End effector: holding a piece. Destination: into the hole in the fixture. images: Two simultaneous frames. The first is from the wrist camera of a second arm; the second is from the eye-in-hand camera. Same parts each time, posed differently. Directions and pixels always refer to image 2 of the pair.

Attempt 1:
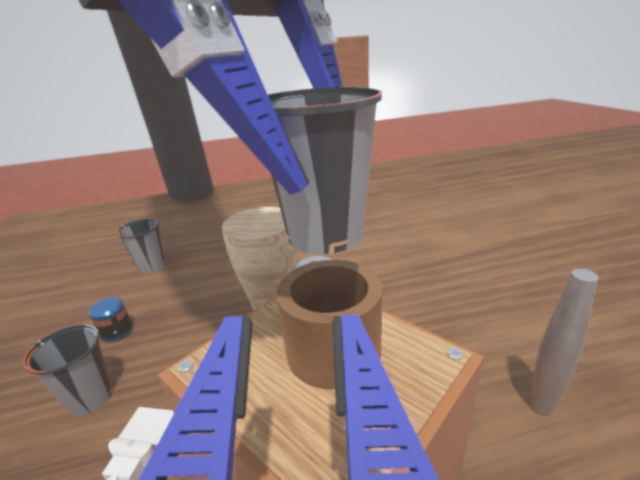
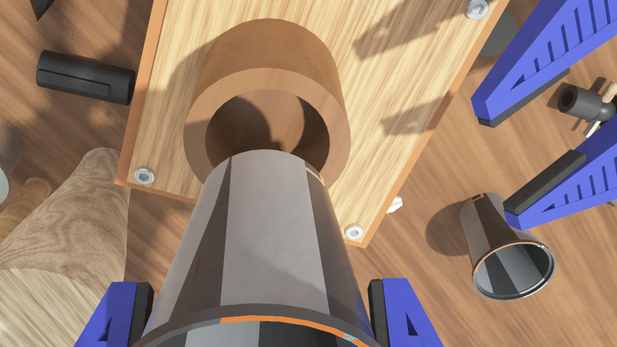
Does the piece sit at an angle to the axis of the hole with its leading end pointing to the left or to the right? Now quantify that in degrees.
0°

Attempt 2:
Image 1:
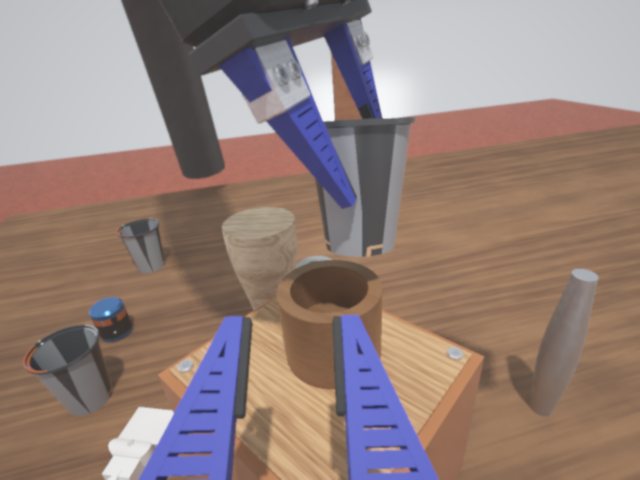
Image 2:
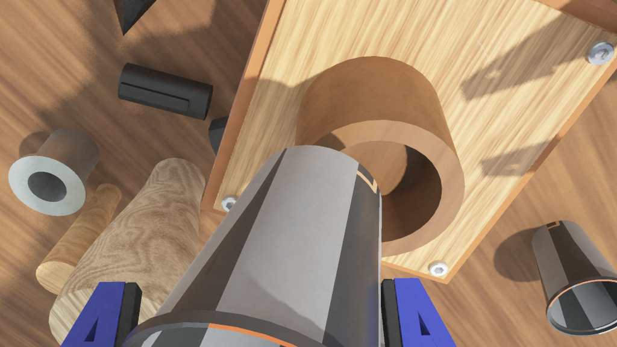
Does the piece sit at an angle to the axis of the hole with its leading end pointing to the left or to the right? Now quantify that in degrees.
11° right

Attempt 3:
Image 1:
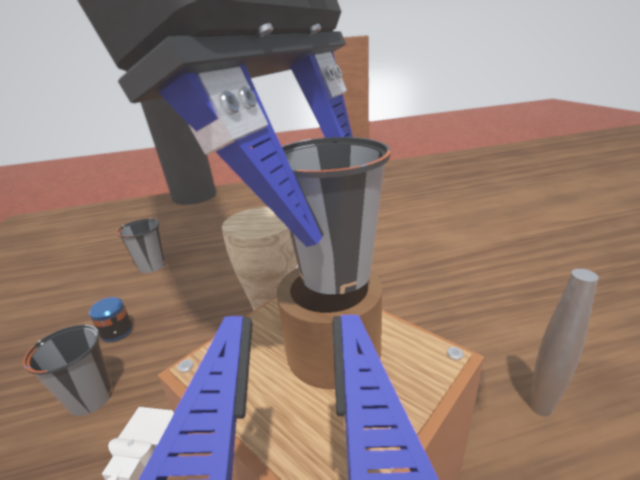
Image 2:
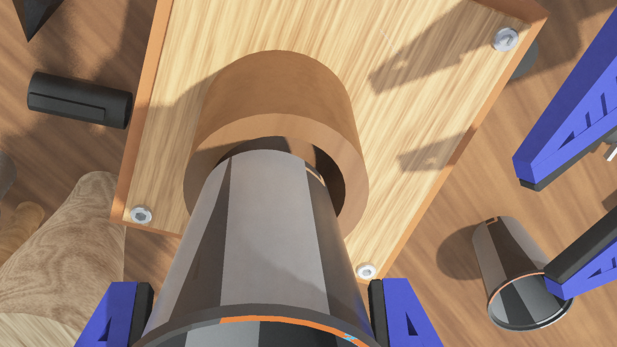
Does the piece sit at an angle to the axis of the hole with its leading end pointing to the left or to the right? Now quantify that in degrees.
0°
